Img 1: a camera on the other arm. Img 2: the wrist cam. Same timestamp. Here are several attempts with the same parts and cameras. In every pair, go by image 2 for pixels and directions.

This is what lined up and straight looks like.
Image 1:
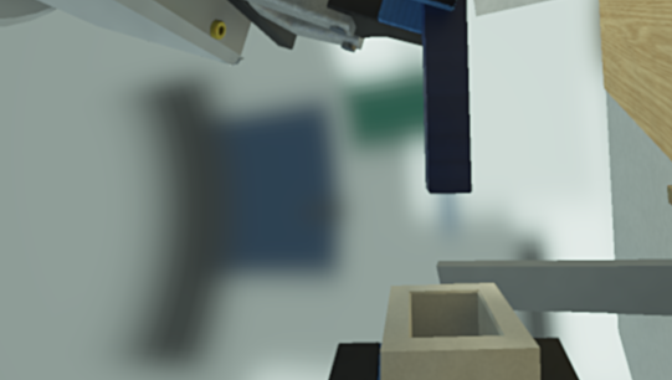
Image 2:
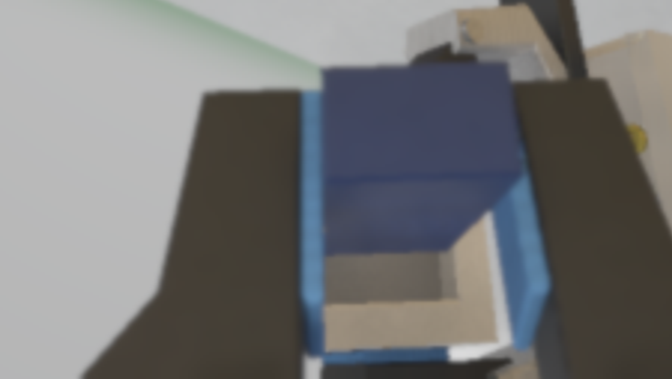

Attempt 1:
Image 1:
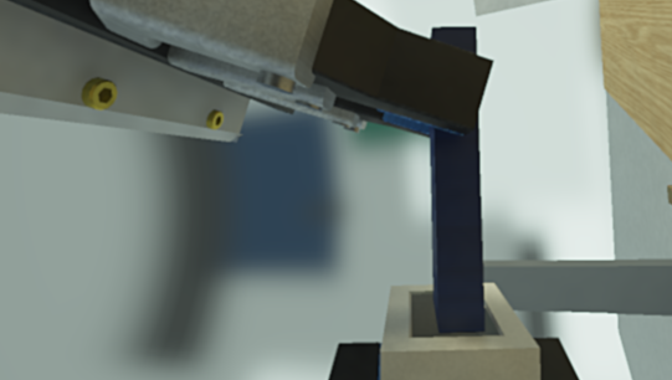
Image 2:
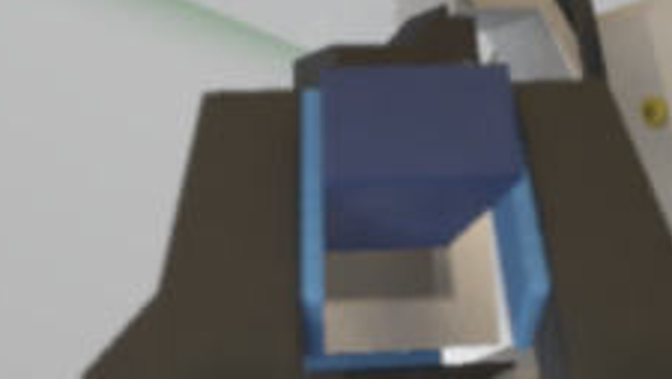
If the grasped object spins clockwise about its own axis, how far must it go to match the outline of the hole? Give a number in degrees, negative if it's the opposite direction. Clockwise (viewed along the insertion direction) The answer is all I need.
0
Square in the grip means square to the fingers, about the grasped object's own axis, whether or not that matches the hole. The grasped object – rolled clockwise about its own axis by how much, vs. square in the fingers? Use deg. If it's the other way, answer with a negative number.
0
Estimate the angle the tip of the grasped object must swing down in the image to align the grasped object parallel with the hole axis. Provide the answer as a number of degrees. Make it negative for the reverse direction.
0
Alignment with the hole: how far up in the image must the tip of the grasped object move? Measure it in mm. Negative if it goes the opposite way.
-1.2
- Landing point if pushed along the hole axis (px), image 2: (383, 211)
